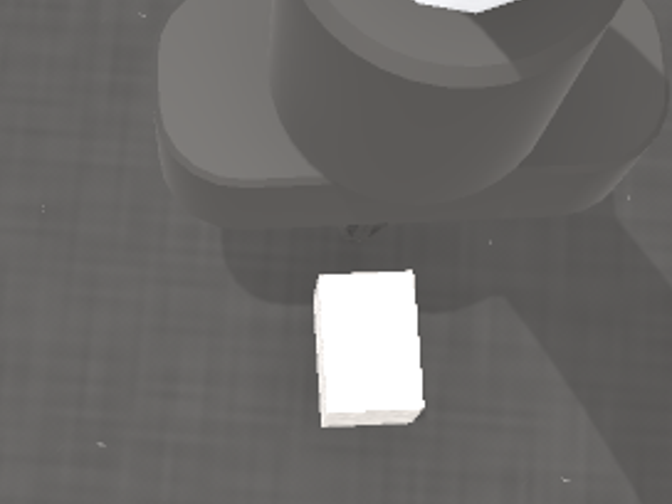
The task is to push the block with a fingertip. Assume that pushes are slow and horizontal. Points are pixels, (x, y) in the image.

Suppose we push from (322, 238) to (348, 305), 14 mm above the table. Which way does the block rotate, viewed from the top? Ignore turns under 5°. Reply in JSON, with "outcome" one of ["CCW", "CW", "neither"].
{"outcome": "neither"}
